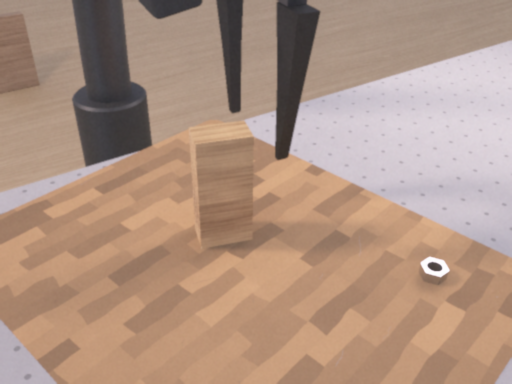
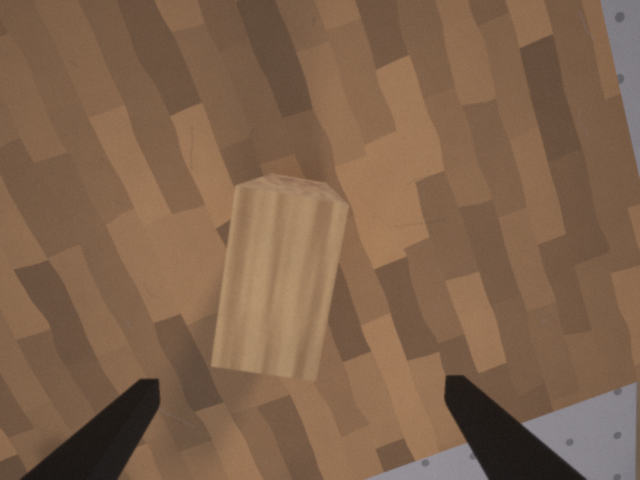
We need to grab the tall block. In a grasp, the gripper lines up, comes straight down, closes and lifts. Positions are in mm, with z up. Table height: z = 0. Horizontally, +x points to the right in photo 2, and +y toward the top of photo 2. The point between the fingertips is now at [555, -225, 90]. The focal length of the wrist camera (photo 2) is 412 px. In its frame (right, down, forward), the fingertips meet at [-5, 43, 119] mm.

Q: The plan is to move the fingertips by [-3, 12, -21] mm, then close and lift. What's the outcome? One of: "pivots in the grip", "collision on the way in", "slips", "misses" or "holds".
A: holds
